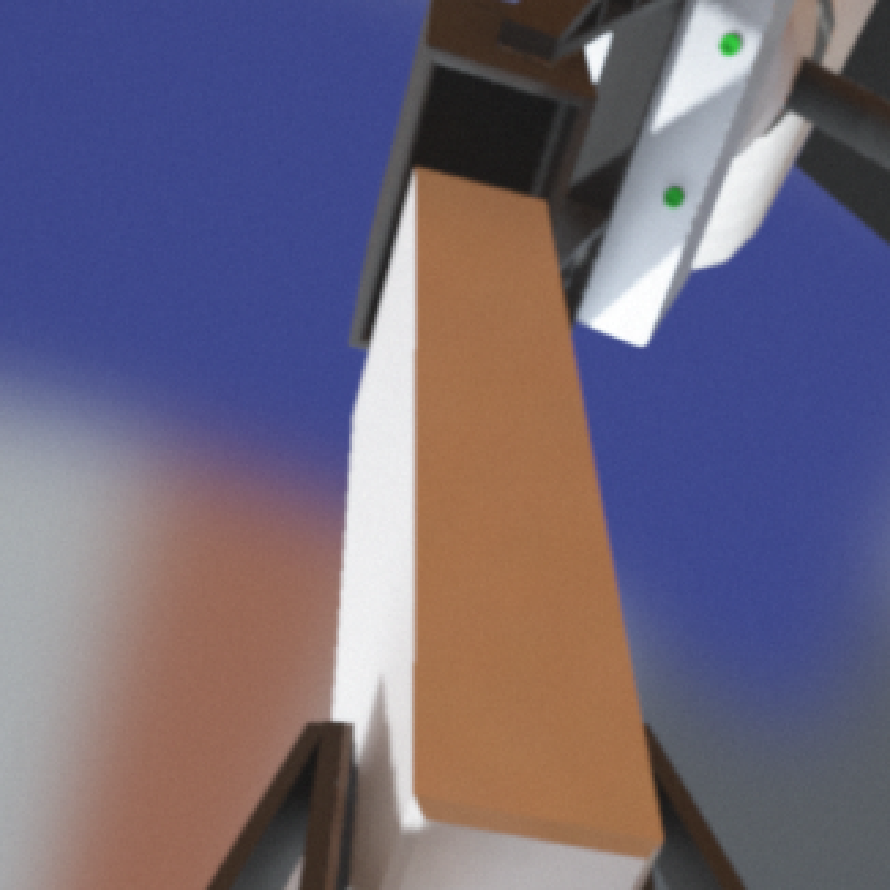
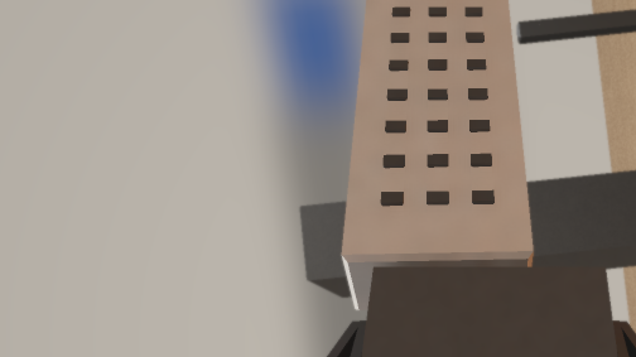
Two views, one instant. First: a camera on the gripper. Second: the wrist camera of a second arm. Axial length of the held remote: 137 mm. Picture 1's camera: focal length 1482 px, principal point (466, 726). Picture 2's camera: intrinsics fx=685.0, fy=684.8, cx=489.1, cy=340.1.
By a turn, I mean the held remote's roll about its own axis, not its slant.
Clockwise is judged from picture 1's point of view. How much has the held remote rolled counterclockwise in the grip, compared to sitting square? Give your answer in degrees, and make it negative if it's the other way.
-15
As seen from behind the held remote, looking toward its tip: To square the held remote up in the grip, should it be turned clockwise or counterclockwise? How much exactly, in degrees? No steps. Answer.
Counterclockwise, 15°
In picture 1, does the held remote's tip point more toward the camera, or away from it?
Away
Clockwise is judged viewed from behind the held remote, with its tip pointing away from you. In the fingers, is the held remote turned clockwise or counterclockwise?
Clockwise
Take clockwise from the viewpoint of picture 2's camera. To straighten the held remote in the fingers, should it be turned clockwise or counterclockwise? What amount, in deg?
Clockwise, 15°
